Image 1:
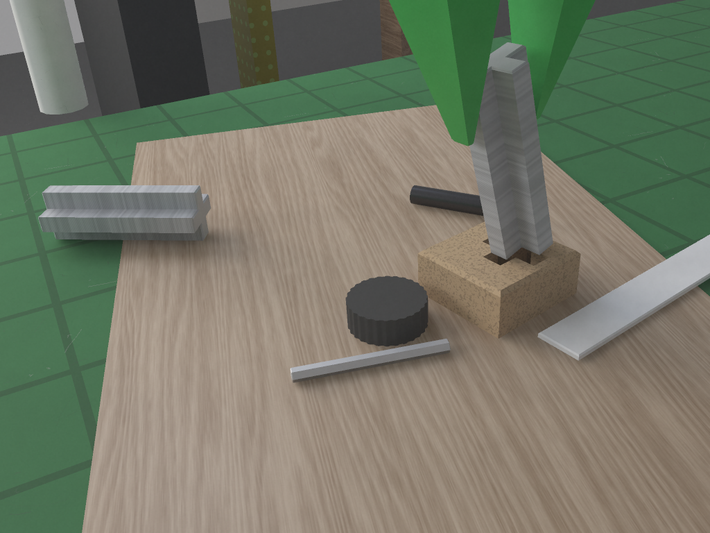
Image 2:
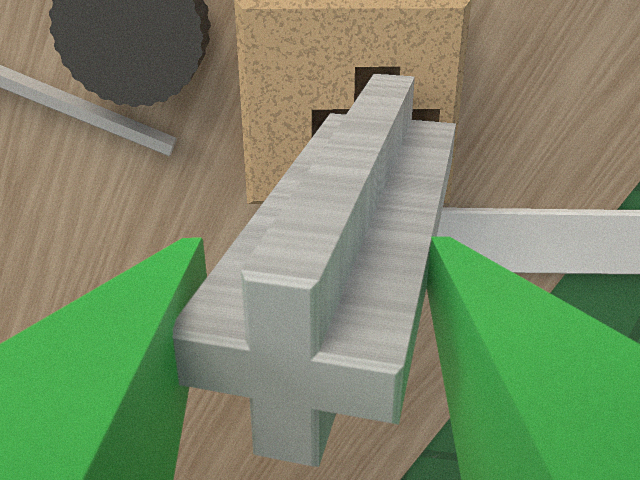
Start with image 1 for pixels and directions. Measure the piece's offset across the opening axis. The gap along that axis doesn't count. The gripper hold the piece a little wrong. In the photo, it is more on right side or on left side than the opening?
Right side

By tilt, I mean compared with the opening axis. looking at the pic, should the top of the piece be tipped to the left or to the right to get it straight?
right

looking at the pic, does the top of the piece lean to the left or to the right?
left

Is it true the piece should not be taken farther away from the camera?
Yes

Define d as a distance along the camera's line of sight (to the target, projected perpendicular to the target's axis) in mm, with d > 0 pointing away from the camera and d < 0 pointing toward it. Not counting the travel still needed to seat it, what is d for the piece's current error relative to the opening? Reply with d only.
2.6

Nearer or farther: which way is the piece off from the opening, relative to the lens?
Farther

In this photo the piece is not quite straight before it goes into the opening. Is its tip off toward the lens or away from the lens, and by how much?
Away from the lens, 11°

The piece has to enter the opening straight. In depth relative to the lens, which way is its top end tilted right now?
Toward the lens
